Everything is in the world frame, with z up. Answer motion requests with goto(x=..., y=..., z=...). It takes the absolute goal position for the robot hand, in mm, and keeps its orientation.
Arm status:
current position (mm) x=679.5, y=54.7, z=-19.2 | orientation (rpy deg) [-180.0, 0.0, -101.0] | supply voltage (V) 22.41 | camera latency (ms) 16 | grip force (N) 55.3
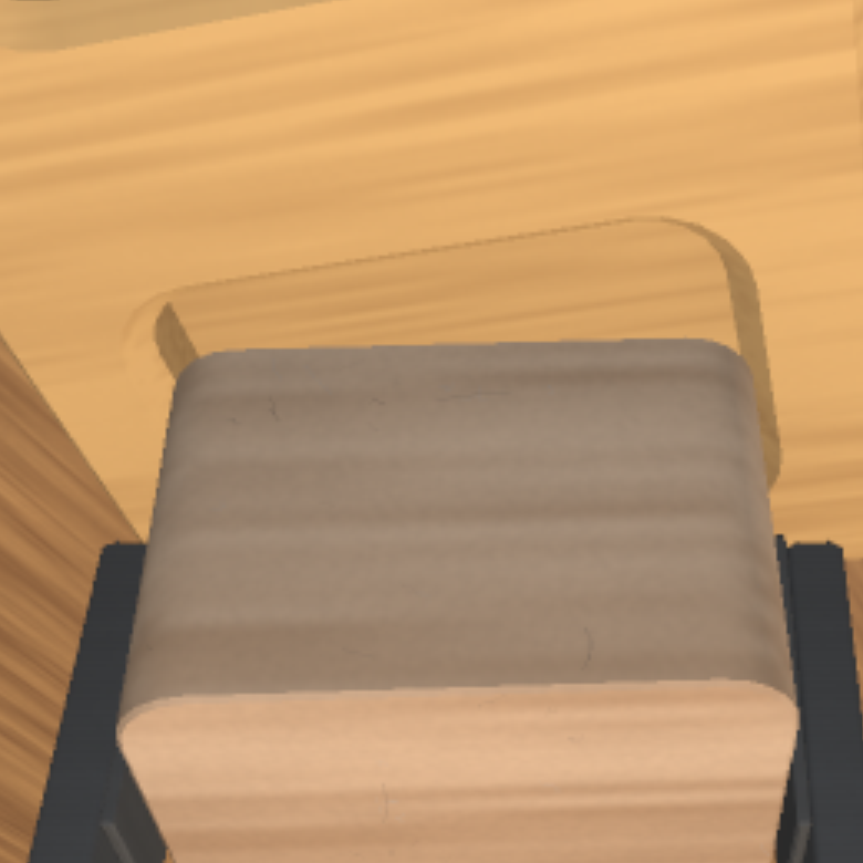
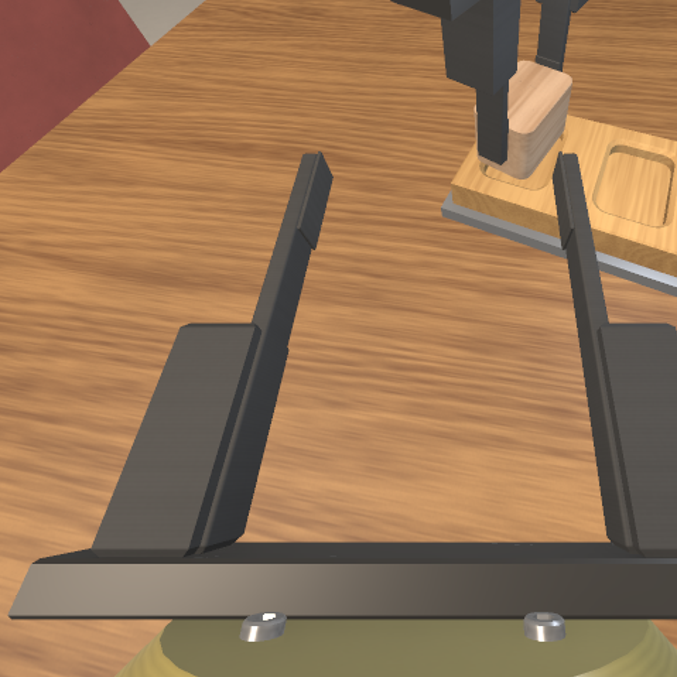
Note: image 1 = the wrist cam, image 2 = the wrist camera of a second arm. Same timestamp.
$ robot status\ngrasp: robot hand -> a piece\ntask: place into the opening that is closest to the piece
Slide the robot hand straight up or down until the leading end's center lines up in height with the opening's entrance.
goto(x=679.5, y=54.7, z=-23.1)

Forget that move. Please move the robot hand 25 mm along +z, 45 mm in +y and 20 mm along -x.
goto(x=659.5, y=99.7, z=5.8)
